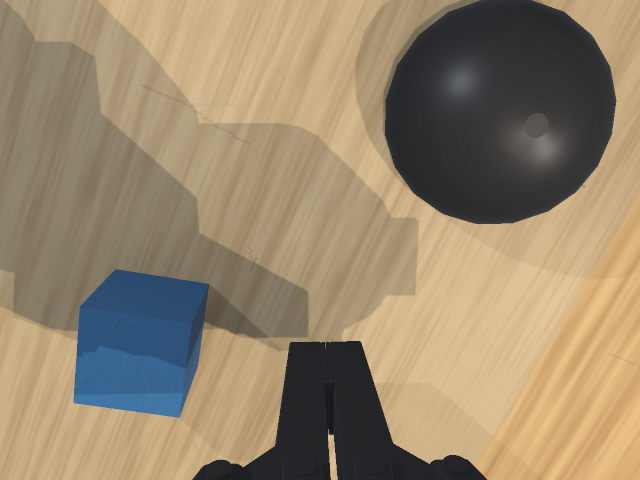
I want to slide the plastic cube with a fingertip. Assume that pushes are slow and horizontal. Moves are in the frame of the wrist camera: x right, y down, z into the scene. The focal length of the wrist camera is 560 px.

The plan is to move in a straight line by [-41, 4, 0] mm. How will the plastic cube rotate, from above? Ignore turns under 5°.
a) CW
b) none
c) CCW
a
